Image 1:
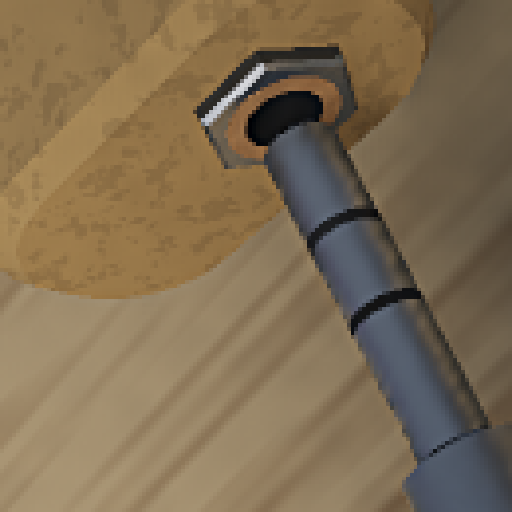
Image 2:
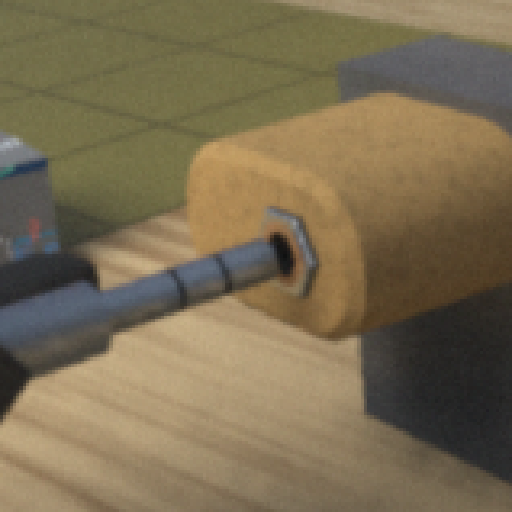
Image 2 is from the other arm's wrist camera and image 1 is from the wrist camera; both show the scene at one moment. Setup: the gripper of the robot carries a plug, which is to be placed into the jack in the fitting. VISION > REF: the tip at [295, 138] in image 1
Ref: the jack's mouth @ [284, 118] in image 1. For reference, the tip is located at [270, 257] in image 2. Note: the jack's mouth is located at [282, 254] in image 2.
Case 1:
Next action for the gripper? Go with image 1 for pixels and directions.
It's lined up and straight, so push it straight in.
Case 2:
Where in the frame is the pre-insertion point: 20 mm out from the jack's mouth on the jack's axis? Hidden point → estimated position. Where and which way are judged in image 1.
[392, 325]
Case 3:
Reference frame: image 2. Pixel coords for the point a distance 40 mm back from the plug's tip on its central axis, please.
[28, 340]
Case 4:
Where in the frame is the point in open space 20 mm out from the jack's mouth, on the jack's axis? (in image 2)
[166, 291]
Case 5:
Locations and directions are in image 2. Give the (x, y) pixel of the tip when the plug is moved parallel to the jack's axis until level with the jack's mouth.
[282, 253]
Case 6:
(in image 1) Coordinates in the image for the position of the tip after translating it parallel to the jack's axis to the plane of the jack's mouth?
[284, 117]
